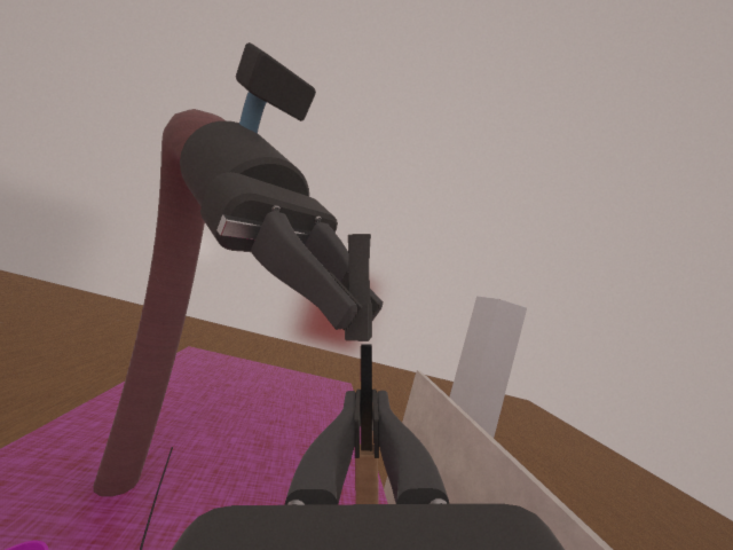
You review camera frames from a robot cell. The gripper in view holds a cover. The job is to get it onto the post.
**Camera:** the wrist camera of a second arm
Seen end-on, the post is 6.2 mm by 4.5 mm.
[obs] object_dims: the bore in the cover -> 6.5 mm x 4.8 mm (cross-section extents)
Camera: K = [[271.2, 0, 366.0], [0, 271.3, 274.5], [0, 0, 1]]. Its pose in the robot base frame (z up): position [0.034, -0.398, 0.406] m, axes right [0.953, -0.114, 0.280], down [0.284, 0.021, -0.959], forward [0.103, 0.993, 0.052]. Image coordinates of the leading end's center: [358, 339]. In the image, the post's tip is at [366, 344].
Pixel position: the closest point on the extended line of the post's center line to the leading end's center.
[366, 339]
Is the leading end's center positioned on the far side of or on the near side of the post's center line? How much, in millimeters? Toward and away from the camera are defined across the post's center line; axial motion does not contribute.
Hard to tell from this view: probably between 1.0 mm to the near side and 10.0 mm to the far side. A closer look or another angle would help.
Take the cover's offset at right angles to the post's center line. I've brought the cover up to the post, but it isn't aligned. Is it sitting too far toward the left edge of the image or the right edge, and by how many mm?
The left edge, 3.9 mm
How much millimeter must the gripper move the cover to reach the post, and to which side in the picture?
3.9 mm to the right
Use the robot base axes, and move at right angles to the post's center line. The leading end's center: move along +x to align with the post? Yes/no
Yes
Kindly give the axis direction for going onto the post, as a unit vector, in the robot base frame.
[0.29, 0.00, -0.96]
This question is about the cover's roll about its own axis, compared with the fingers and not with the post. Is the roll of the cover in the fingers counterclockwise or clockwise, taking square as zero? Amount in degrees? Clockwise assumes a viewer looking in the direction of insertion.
25° counterclockwise
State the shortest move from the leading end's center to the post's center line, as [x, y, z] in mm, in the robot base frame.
[3.7, -0.8, 1.1]
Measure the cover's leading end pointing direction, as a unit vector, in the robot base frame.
[0.28, 0.00, -0.96]
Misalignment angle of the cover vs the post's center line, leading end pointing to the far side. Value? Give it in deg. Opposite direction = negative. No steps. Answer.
0
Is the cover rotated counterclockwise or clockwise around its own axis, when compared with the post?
Clockwise
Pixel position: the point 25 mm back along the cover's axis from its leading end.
[359, 291]
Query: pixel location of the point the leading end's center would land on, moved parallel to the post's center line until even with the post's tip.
[358, 344]
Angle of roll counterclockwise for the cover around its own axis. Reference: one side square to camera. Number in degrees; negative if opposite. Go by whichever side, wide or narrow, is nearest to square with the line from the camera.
-13
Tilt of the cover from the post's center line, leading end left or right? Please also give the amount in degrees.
0°
